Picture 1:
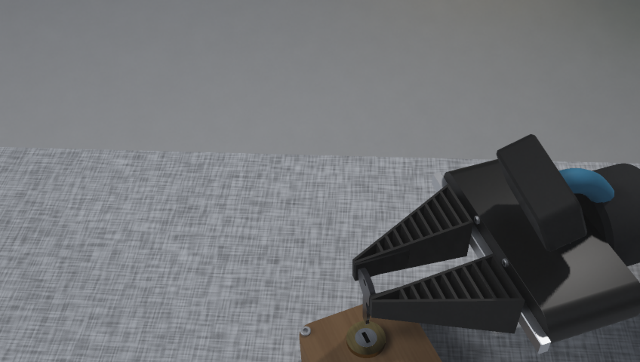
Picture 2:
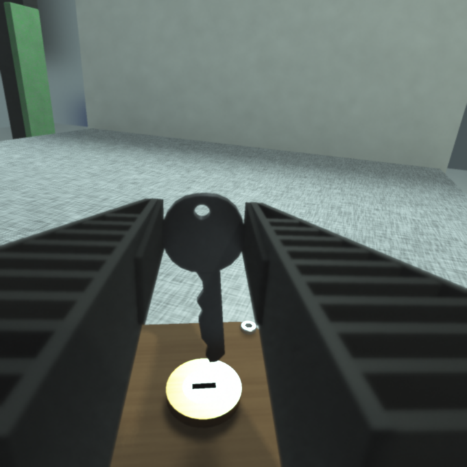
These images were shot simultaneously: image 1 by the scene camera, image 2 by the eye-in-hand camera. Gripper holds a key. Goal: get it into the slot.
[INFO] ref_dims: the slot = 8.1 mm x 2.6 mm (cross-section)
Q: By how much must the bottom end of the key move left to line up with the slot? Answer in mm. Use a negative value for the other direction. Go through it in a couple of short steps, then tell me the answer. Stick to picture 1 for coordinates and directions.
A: Tip at (366, 323), slot at (365, 337)
Gap along the axis ≈ 11.9 mm
Pushed straight in, it lands at (366, 333)
Its miss has a component of 0.0 px right
Scale that way ≈ 1.61 px/mm
Offset = 0.0 / 1.61 = 0.0 mm
So: 0.0

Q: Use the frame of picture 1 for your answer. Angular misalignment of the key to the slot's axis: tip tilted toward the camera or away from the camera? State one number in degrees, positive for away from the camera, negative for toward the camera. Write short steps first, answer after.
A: If it were straight, the key would be seen about 33° from end-on
It's seen about 28° from end-on
Its rear end leans 33 - 28 = 5° toward the camera, so its tip points away from the camera
So: 5

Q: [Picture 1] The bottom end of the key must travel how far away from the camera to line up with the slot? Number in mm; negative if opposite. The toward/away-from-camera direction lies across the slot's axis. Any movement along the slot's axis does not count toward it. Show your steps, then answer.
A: Picture 1: tip at (366, 323), slot at (365, 337)
Picture 2: tip at (213, 360), slot at (204, 385)
Let g be the gap along the axis, d the offset away from picture 1's camera, and s the offset to the right in picture 1
s ≈ 0.0 mm
In picture 1 it looks 8.6 mm out along the axis: 0.53 g + 0.85 d = 8.6
In picture 2 it looks 7.4 mm out along the axis: 0.68 g - 0.26 d - 0.68 s = 7.4
Solving: g = 11.9 mm, d = 2.7 mm
So: -2.7
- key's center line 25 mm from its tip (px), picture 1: (366, 302)
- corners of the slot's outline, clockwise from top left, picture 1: (361, 333), (365, 331), (370, 342), (366, 343)
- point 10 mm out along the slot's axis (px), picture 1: (366, 328)
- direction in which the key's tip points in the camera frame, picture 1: [0.04, 0.63, 0.78]
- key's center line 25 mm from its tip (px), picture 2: (208, 290)
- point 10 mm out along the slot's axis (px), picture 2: (204, 362)
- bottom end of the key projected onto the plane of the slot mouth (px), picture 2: (211, 388)

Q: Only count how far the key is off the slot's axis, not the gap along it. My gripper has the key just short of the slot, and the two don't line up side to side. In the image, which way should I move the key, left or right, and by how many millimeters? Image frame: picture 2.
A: Left, 2.5 mm

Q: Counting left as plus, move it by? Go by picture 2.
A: 2.5 mm
